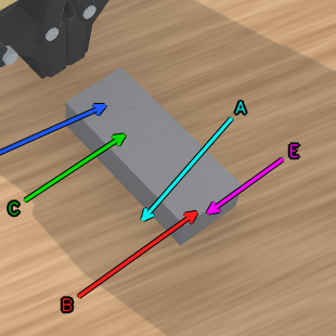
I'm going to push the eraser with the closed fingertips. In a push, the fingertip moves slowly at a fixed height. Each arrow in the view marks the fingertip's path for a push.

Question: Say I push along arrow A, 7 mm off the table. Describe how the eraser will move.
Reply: It slides, and turns clockwise by about 55° (seen from above).
